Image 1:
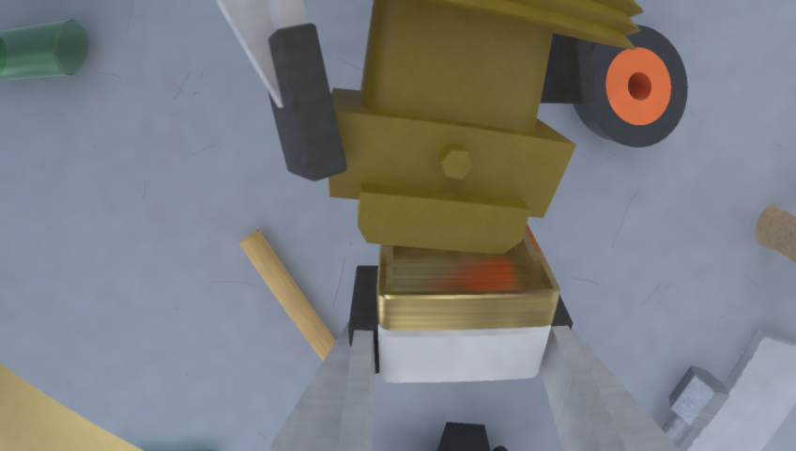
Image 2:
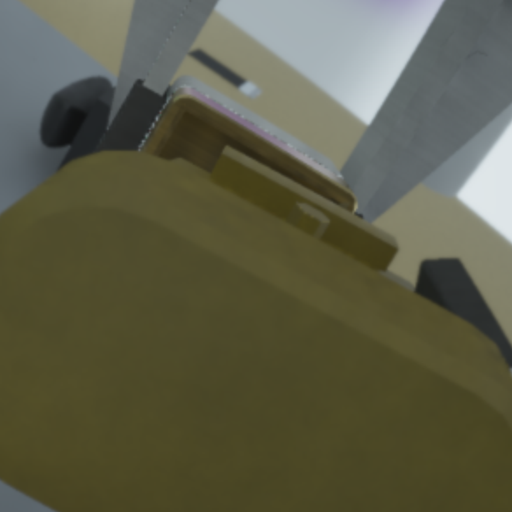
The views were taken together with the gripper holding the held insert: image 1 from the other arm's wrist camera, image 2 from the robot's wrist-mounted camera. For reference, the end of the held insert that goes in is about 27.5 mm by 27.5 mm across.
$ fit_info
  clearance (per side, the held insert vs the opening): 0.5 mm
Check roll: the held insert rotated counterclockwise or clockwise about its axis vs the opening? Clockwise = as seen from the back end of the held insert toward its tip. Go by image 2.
counterclockwise

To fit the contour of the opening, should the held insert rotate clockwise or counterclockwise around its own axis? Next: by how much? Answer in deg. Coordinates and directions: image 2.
clockwise, 4 deg

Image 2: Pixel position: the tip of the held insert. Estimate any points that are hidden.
(267, 263)

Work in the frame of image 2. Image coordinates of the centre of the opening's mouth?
(217, 234)

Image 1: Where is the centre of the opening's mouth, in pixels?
(461, 245)

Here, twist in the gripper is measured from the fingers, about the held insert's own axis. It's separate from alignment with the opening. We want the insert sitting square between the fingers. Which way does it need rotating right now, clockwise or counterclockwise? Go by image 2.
It needs rotating counterclockwise, by 27°.

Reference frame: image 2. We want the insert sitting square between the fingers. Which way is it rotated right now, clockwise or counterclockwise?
Right now it's rotated clockwise, by 27°.

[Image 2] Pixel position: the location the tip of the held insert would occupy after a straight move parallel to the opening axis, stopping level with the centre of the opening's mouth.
(263, 247)

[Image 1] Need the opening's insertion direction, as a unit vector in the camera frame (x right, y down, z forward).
[0.00, 0.88, 0.48]

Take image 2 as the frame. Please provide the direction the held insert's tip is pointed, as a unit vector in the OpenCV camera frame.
[0.23, -0.25, 0.94]

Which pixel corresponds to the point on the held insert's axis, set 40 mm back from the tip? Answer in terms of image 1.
(464, 4)

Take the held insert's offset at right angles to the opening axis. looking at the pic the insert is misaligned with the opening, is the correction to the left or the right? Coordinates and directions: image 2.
to the left

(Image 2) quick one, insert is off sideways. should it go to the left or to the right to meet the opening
to the left

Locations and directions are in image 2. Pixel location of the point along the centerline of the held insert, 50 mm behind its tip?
(236, 431)

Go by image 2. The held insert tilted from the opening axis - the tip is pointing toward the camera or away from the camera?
away

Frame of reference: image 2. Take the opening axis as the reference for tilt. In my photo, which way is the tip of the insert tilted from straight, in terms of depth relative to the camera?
Away from the camera

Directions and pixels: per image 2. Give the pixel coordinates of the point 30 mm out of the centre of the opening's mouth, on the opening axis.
(223, 311)

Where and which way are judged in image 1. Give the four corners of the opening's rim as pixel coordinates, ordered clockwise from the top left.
(392, 213), (513, 214), (547, 285), (391, 288)

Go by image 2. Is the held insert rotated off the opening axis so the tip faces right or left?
right

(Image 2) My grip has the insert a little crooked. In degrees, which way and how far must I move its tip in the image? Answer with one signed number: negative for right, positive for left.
8°

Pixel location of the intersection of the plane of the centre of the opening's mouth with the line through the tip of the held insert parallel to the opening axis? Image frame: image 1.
(426, 251)

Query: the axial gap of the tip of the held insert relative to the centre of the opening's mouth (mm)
7.3 mm

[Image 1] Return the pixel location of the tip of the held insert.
(427, 218)

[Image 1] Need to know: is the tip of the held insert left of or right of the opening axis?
left
